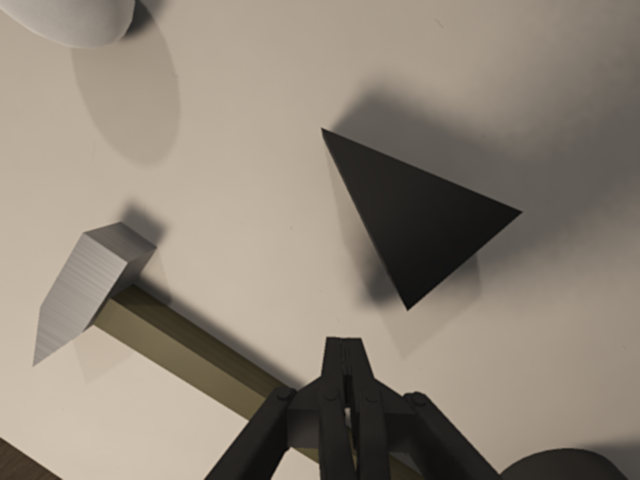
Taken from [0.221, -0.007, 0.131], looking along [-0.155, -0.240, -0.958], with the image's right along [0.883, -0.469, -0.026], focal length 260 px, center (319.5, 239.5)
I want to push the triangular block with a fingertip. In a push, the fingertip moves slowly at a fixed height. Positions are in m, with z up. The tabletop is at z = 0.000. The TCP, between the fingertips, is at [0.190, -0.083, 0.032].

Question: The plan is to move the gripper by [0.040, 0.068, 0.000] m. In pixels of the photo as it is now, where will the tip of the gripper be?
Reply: [357, 173]

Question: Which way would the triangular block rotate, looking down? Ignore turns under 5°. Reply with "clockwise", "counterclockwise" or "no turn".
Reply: clockwise

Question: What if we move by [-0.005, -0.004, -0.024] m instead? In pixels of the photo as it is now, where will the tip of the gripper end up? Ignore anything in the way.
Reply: [334, 331]

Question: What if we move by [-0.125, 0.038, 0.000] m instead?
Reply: [81, 390]

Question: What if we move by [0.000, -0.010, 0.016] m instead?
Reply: [356, 397]

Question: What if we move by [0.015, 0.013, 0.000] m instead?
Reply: [360, 316]

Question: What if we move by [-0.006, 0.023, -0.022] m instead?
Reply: [309, 294]

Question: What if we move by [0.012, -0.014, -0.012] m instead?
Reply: [375, 347]
